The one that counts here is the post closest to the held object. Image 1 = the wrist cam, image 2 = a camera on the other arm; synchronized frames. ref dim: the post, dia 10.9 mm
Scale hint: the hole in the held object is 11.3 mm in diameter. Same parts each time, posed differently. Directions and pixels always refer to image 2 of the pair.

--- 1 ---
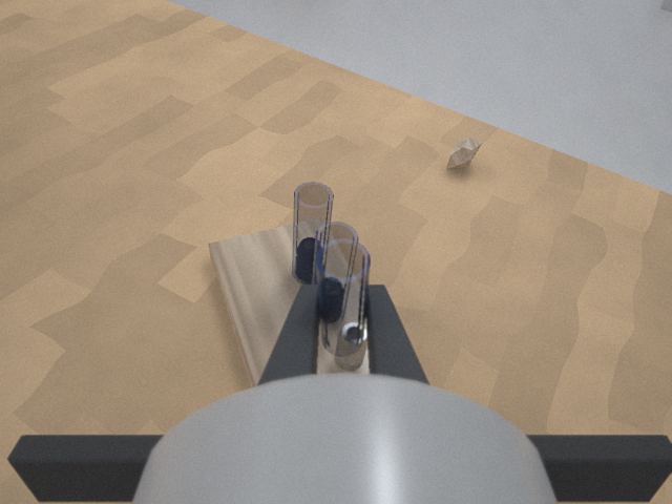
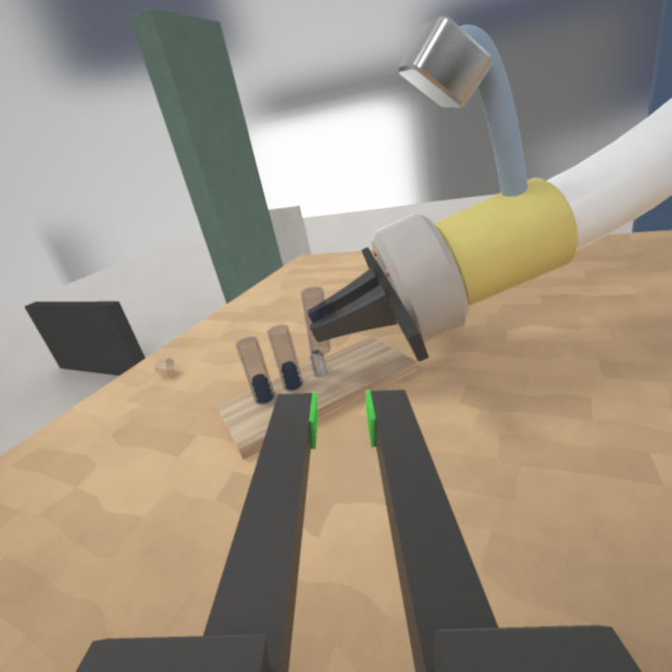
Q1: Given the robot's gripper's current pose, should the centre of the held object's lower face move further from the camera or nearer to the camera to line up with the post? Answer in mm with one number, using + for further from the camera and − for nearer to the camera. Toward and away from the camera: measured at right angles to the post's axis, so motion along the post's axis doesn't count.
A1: 4.6
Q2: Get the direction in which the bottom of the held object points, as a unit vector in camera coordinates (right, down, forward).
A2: [0.10, 0.85, 0.52]
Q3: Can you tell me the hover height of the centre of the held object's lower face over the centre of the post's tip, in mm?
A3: 3.3

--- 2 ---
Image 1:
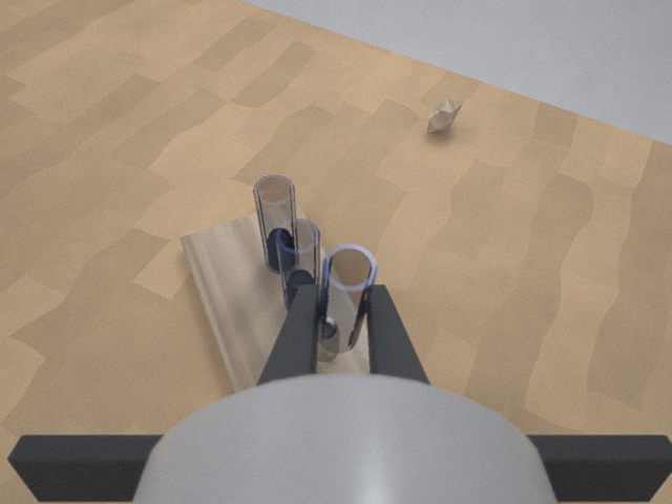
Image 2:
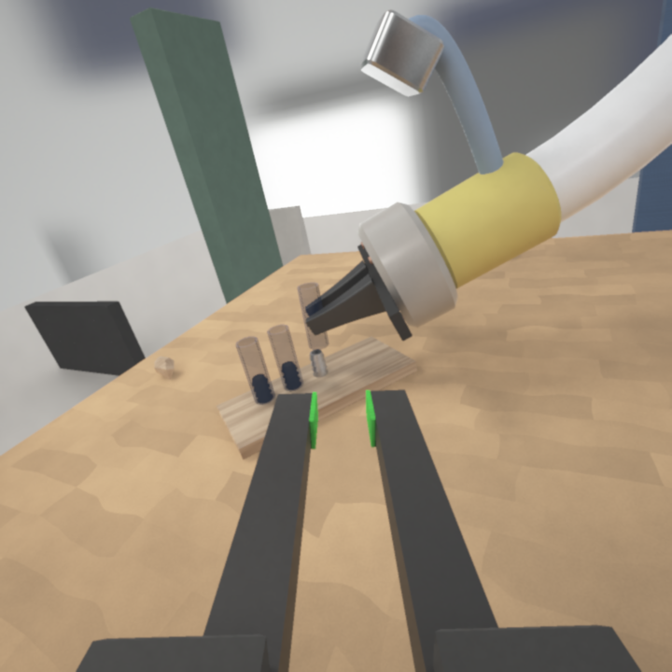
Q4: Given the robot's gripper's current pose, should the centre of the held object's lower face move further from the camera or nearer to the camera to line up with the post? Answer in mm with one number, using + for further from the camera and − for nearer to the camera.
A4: -4.1
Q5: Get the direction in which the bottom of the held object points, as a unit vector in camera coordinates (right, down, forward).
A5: [0.15, 0.90, 0.40]
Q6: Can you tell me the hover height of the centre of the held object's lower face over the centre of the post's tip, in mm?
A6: 2.3

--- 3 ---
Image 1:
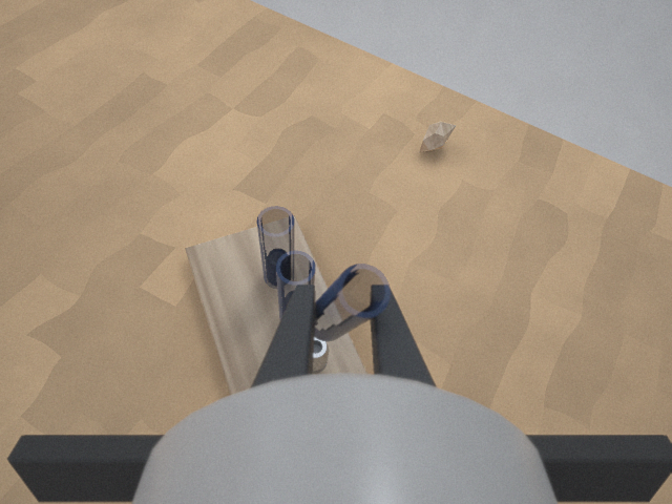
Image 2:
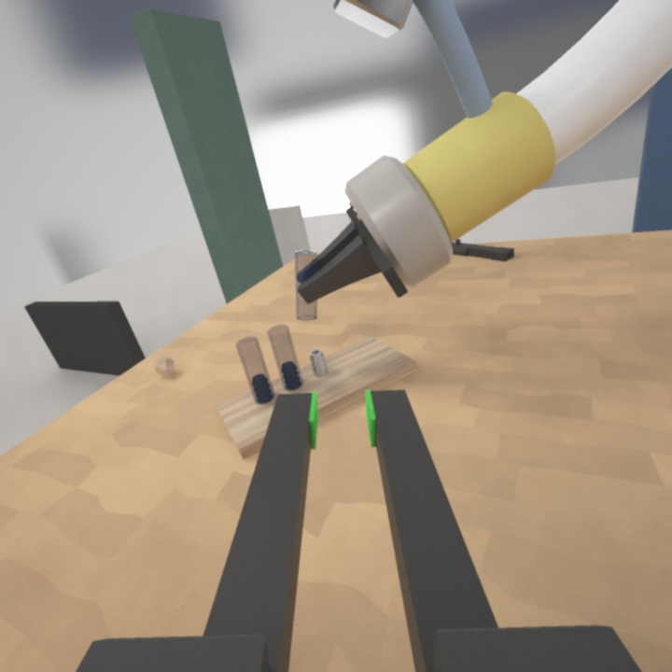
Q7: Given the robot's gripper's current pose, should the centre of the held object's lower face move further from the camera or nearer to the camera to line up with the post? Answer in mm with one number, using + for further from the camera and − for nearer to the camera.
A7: -2.8
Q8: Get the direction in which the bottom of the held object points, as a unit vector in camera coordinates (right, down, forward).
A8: [0.00, 0.96, 0.27]
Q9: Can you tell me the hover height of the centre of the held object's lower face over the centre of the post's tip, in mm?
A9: 25.1

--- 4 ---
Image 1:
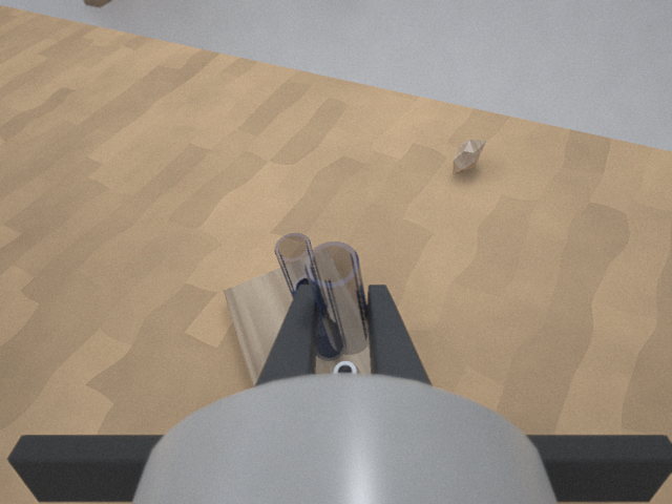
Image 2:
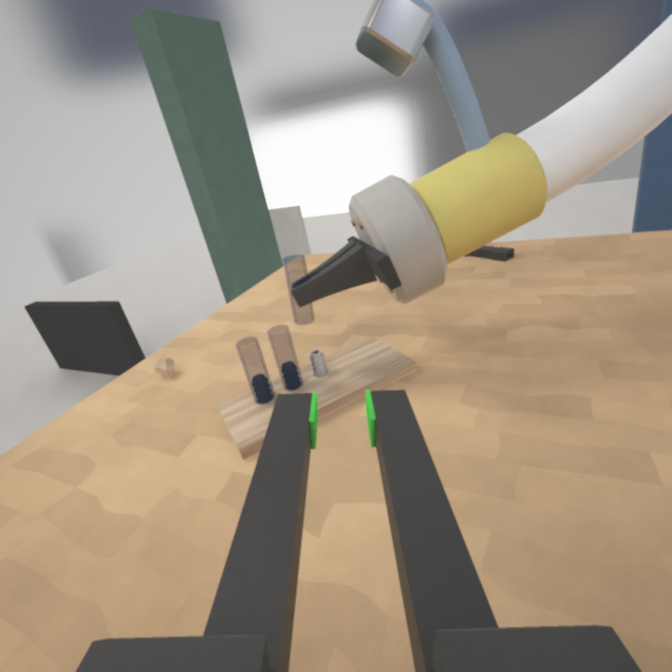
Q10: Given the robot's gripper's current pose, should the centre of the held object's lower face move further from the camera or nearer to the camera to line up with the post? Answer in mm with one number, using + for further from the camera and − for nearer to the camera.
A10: -4.7
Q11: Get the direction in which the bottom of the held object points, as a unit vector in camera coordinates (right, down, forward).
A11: [0.12, 0.89, 0.43]
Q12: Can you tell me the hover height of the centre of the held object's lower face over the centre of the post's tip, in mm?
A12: 22.6
